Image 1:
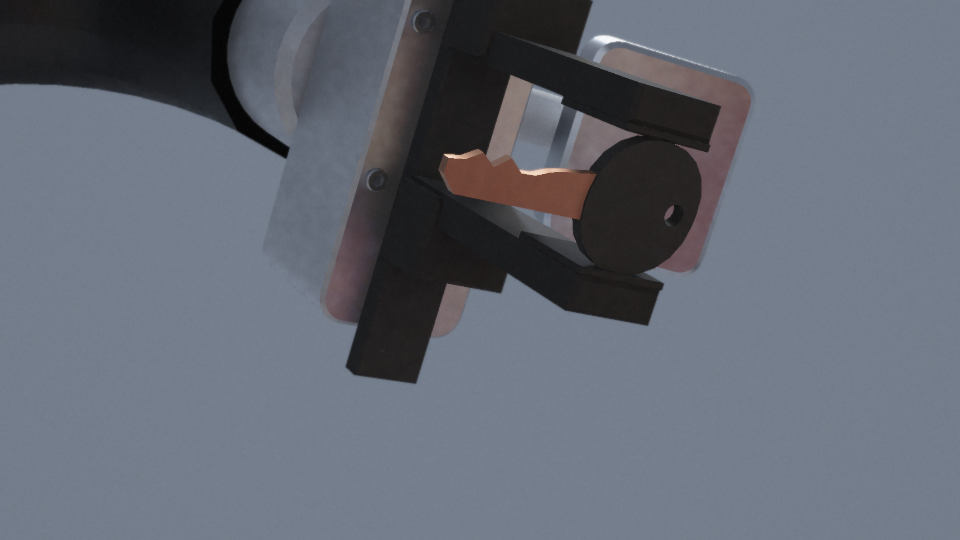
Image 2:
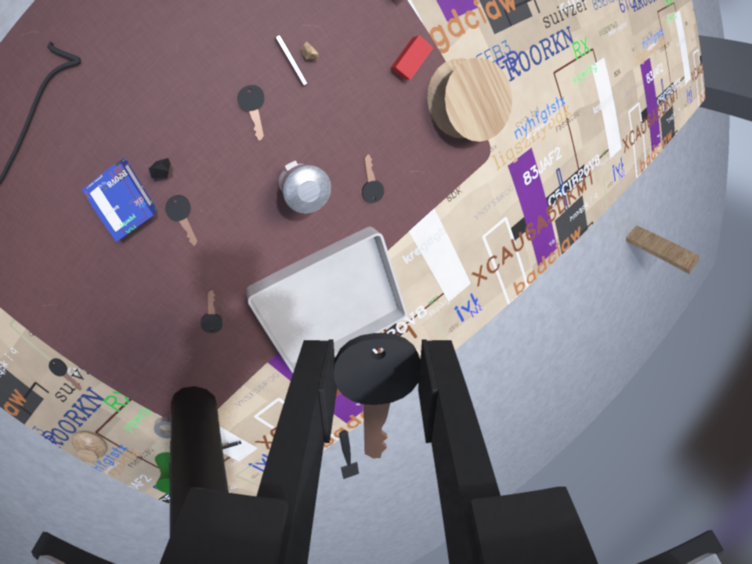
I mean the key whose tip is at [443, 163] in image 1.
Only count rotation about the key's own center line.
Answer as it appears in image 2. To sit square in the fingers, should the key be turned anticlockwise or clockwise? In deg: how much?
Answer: 5° clockwise
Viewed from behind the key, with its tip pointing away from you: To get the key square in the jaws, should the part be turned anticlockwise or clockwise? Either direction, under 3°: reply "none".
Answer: clockwise
